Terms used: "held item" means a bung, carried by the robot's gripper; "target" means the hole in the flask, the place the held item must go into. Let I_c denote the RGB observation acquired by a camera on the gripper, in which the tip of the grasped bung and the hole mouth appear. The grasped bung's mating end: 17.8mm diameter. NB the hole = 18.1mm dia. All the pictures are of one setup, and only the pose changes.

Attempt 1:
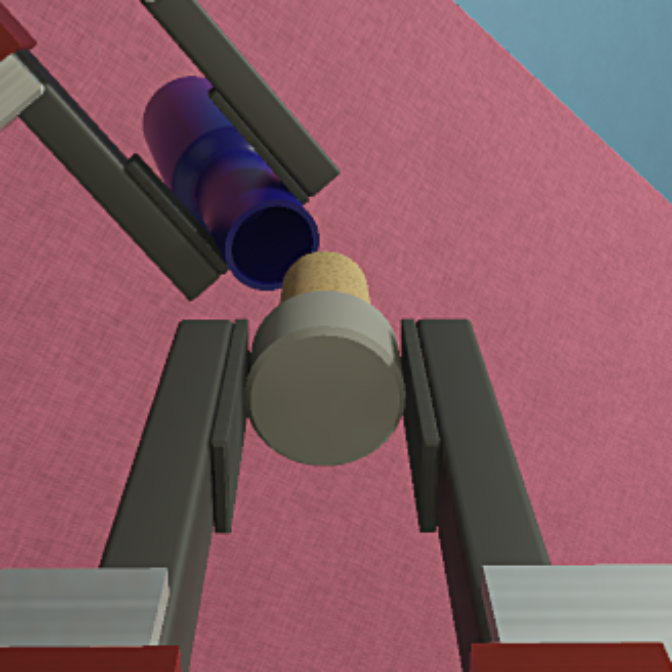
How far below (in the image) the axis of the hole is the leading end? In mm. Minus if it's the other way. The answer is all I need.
1.6

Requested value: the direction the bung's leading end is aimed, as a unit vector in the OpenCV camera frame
[-0.01, -0.27, 0.96]

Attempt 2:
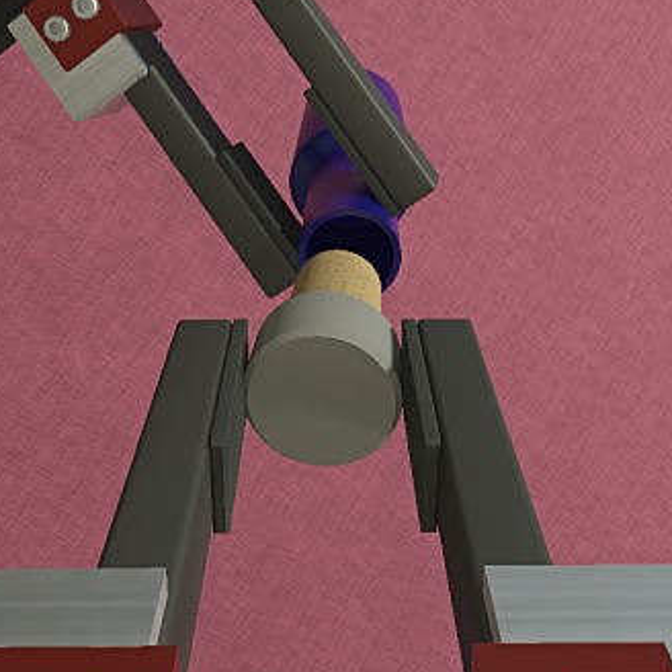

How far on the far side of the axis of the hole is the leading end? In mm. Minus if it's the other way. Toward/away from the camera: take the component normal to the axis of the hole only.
3.3

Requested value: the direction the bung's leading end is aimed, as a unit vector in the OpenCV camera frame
[0.08, -0.28, 0.96]

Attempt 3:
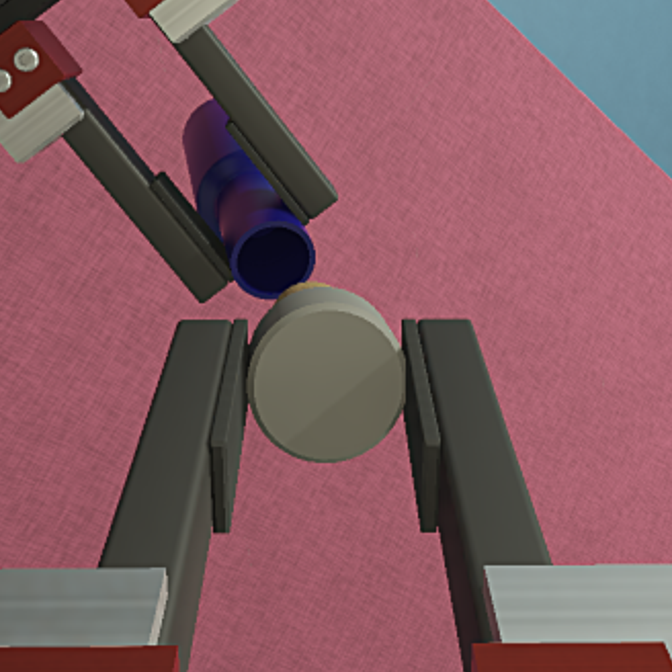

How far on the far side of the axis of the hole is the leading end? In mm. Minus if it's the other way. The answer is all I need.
-5.4

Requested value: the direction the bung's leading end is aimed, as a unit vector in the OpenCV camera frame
[-0.10, -0.02, 0.99]

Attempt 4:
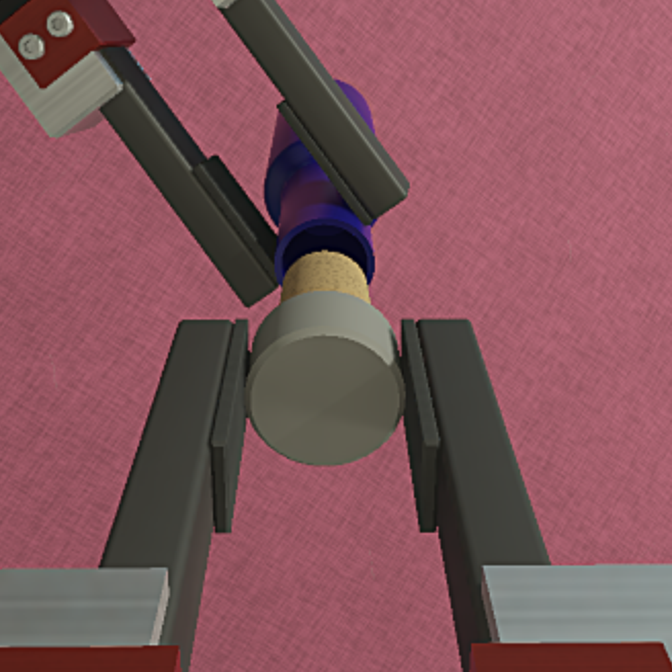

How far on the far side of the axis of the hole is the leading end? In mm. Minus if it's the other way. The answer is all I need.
0.0

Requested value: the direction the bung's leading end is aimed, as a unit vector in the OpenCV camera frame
[-0.01, -0.27, 0.96]
